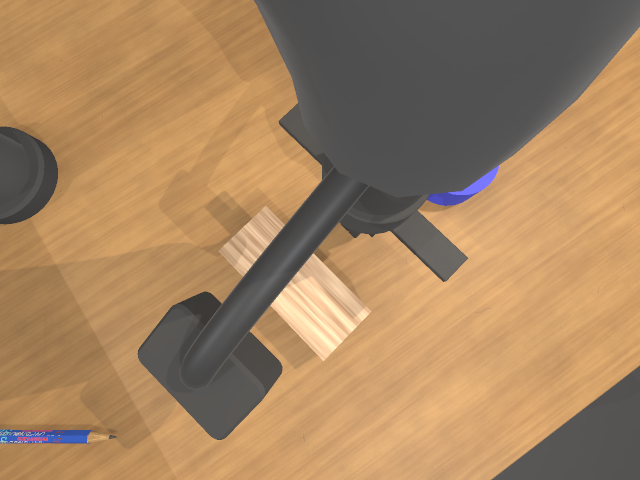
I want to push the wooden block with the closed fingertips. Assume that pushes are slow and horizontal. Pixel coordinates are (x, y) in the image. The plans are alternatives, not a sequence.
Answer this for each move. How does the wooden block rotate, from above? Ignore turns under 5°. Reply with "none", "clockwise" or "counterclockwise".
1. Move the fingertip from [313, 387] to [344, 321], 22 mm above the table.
counterclockwise
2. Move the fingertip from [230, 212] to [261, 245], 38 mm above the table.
none
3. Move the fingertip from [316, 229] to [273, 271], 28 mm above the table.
counterclockwise
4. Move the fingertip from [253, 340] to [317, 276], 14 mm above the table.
counterclockwise
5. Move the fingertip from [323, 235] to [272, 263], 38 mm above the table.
counterclockwise
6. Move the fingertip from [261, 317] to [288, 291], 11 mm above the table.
none
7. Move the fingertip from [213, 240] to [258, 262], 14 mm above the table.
none
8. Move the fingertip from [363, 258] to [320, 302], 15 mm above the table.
clockwise
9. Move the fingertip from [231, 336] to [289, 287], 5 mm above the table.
none
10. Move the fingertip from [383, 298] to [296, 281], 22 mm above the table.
clockwise
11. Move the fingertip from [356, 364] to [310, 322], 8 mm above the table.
clockwise
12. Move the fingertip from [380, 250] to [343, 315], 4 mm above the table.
clockwise
